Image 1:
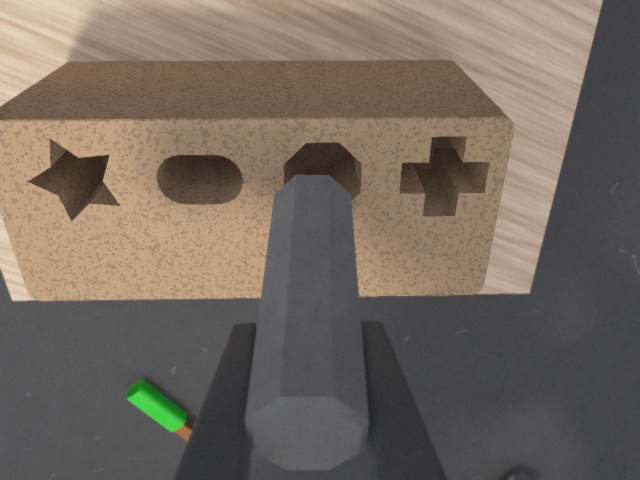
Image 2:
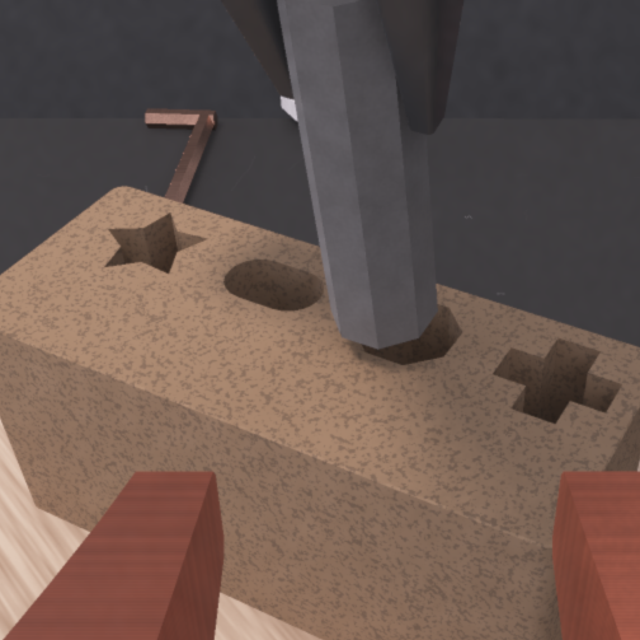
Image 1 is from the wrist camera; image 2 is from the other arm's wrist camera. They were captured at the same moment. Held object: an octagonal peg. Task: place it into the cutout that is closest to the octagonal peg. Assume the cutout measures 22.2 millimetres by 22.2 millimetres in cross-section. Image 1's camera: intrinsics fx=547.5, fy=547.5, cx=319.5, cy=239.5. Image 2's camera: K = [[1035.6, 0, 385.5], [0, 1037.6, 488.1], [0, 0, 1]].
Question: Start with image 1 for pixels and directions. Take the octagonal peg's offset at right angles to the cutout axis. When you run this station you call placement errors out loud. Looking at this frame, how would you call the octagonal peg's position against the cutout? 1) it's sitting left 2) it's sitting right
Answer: 1
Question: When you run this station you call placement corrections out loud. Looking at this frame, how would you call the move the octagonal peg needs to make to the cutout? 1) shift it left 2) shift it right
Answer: 2
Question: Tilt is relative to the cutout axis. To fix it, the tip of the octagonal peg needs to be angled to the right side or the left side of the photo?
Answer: It needs to be angled to the left side.
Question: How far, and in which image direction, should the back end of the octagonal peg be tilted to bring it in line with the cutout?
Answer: 2° to the right
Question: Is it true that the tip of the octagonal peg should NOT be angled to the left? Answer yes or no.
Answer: no
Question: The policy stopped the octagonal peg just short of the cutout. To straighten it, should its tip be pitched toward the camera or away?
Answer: Its tip should be pitched away from the camera.
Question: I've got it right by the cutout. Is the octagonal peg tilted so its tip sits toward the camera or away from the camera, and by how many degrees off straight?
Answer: Tip toward the camera, 6°
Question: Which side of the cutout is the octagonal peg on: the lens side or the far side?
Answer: the far side
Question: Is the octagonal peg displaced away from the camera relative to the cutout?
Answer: Yes
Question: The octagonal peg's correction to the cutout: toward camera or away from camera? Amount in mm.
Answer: Toward camera, 4.9 mm.
